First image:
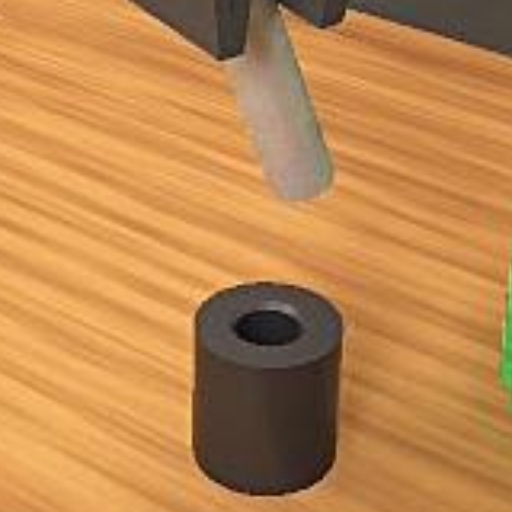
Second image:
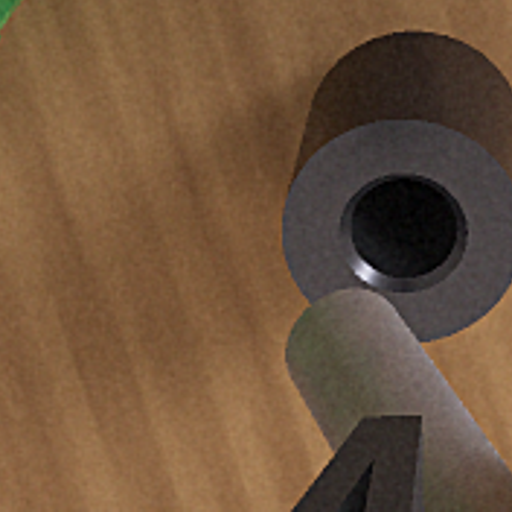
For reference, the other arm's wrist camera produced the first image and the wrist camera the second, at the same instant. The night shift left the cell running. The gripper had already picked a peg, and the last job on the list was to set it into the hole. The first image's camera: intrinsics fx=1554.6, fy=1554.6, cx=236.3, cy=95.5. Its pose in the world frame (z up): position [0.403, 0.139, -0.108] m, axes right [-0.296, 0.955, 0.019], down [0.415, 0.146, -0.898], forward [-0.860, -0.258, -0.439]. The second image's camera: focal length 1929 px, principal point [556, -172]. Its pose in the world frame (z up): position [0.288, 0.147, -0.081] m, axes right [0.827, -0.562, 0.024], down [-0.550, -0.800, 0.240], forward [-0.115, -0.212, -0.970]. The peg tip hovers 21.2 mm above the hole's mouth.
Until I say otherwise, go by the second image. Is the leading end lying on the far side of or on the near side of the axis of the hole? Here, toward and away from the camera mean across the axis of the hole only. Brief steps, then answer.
The second image: leading end at [344, 345], hole at [403, 233]
The first image: leading end at [301, 178], hole at [268, 323]
Let g be the gap along the axis, d the offset away from the second image's camera, and s the offset to the right in the second image
s ≈ -3.2 mm
In the second image it looks 7.8 mm out along the axis: 0.44 g + 0.9 d + 0.02 s = 7.8
In the first image it looks 17.7 mm out along the axis: 0.83 g + 0.48 d - 0.3 s = 17.7
Solving: g = 21.1 mm, d = -1.6 mm
Final answer: near side
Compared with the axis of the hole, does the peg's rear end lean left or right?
right
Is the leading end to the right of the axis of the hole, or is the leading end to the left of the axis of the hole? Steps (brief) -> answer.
Leading end at [344, 345], hole at [403, 233]
Gap along the axis ≈ 21.2 mm
Pushed straight in, it lands at [366, 210]
Its miss has a component of 40.0 px left
Scale that way ≈ 12.66 px/mm
Offset = 40.0 / 12.66 = 3.2 mm
Final answer: left
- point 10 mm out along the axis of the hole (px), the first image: [270, 256]
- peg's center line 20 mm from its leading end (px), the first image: [257, 54]
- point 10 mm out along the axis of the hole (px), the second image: [396, 293]
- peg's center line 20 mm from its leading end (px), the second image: [445, 502]
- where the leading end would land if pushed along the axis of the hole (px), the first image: [295, 322]
